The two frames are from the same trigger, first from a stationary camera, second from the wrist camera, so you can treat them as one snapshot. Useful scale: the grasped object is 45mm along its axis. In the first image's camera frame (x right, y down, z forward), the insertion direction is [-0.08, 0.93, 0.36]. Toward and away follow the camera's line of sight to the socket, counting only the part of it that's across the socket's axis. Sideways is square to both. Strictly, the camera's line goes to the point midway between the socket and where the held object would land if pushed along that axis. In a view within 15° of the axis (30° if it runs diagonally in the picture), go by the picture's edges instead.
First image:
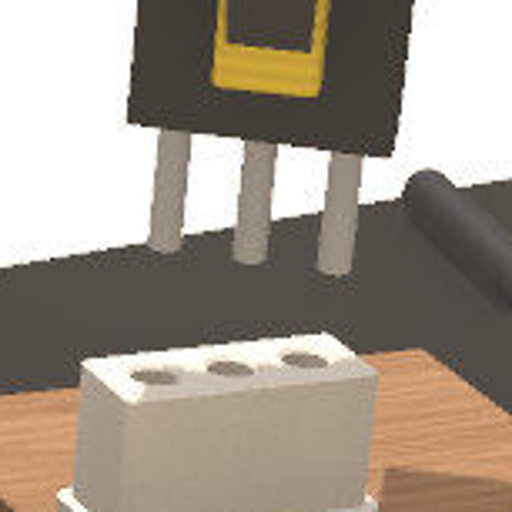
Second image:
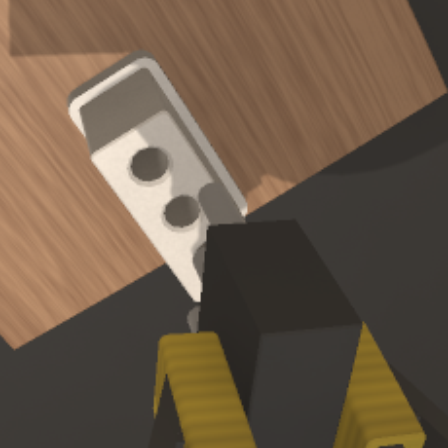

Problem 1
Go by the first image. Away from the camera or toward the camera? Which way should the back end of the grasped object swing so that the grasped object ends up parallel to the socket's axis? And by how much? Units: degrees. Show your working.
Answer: If it were straight, the grasped object would be seen about 70° from end-on
It's seen about 68° from end-on
Its back end leans 70 - 68 = 2° toward the camera, so its tip points away from the camera
So: away, 2°
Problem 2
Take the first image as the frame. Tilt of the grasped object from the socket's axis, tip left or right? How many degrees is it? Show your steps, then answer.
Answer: Tip at (248, 257)
20 mm back along its center line: (263, 124)
If it were straight, that would be at (261, 122)
The difference has a component of 2.4 px right
At about 7.22 px/mm, that's 2.4 / 7.22 = 0.3 mm
Its back end leans asin(0.3 / 20) = 1° that way, so its tip points left
So: left, 1°
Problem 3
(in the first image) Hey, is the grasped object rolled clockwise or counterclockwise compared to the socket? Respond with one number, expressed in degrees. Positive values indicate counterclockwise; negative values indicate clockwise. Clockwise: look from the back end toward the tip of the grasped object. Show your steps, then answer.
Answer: Across its tip, its midline runs from (148, 243) to (349, 270)
Matched to the socket, that would run from (158, 266) to (337, 248)
So it's rolled about 33° clockwise
So: -33
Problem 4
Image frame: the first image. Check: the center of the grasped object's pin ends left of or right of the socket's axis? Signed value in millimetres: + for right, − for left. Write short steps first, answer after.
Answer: Tip at (248, 257), socket at (231, 365)
Gap along the axis ≈ 16.8 mm
Pushed straight in, it lands at (238, 368)
Its miss has a component of 7.9 px right
Scale that way ≈ 7.08 px/mm
Offset = 7.9 / 7.08 = 1.1 mm
So: 1.1
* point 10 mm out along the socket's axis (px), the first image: (236, 299)
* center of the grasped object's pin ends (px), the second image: (206, 258)
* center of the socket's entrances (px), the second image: (183, 213)
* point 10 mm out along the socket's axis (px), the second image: (194, 242)
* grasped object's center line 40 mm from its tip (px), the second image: (278, 418)
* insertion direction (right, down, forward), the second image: [-0.05, -0.51, 0.86]
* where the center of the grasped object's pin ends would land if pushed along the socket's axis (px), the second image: (186, 208)
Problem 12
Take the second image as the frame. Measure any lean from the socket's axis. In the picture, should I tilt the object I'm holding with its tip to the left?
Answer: No
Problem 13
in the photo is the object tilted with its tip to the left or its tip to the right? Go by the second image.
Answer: left
